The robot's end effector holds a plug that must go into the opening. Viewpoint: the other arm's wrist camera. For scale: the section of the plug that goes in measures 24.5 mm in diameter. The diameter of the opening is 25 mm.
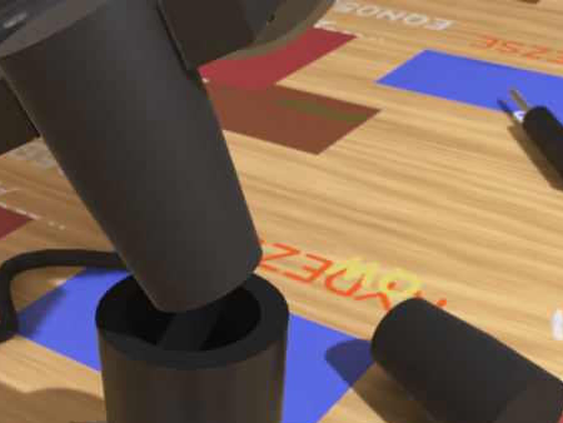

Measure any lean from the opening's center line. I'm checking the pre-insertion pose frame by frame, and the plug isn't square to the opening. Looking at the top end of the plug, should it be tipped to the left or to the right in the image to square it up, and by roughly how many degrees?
To the right, about 24.5°
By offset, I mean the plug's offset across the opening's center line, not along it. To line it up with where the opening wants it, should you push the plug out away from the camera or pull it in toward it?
Push out
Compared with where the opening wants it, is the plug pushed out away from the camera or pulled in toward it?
Pulled in
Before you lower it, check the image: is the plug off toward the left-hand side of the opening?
No
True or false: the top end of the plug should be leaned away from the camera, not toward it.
False
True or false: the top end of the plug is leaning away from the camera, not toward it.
True
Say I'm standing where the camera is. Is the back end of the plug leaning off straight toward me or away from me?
Away
